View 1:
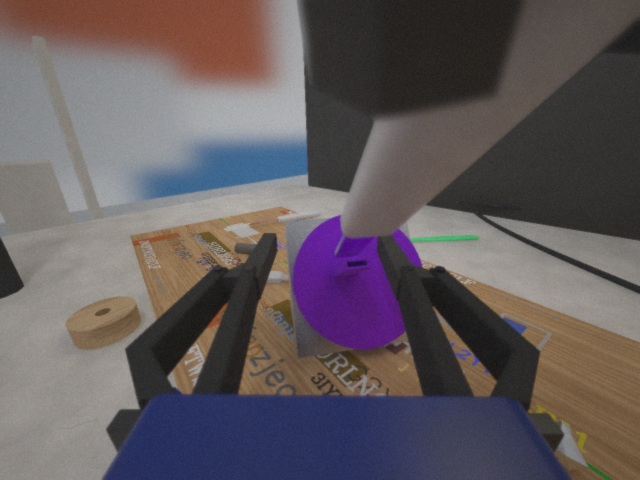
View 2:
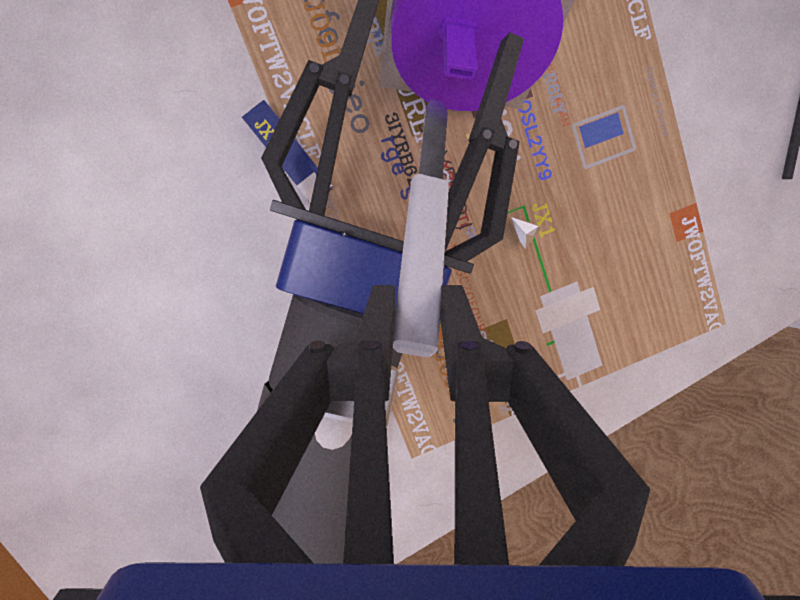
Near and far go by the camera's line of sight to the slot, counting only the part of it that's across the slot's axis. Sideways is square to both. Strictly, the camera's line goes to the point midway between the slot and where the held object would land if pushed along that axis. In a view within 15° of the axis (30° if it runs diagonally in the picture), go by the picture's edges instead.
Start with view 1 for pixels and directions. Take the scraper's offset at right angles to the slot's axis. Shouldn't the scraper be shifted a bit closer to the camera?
No

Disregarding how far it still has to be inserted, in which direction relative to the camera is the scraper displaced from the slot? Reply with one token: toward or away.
toward

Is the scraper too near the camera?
Yes

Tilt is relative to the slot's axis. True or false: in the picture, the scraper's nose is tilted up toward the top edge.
False

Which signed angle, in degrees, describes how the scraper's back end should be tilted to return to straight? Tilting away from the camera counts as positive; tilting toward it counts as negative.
+4°

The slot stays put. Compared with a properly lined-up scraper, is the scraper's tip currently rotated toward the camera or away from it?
The tip is rotated 4° away from the camera.

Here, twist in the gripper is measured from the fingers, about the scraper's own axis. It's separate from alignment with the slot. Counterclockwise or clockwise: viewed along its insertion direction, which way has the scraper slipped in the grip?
It has slipped clockwise in the grip.
